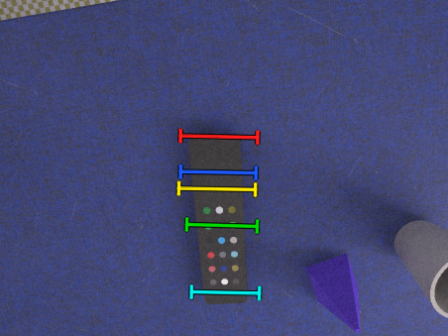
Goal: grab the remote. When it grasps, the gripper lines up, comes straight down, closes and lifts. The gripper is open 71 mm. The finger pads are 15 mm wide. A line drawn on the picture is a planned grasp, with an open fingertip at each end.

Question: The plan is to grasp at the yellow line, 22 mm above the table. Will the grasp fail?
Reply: Yes.
